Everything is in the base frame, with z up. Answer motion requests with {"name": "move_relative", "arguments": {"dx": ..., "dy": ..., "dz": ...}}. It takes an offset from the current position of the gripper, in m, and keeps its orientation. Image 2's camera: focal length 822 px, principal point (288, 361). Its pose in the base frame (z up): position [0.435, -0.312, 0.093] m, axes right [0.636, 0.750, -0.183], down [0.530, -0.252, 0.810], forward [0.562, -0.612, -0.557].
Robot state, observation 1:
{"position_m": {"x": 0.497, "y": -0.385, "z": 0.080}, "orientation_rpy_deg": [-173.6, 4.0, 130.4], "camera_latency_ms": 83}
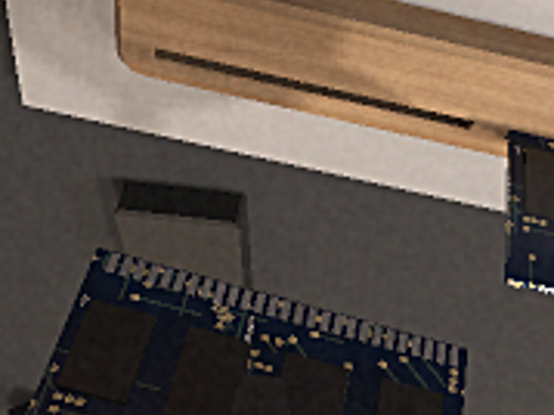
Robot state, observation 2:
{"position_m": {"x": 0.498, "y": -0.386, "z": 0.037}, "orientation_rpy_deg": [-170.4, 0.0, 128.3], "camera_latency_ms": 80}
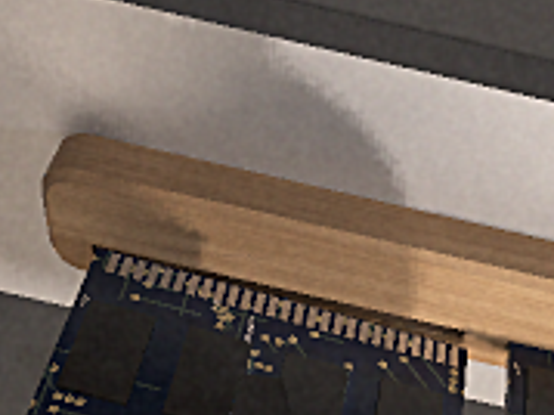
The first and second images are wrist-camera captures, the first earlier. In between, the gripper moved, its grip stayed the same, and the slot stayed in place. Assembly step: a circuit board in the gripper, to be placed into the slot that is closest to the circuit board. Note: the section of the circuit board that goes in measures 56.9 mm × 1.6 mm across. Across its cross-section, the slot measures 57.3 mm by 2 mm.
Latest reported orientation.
[-170.4, 0.0, 128.3]
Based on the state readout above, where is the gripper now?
{"x": 0.498, "y": -0.386, "z": 0.037}
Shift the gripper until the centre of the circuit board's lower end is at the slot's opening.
{"name": "move_relative", "arguments": {"dx": -0.001, "dy": -0.001, "dz": -0.001}}
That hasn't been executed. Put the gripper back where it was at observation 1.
{"name": "move_relative", "arguments": {"dx": -0.001, "dy": 0.001, "dz": 0.043}}
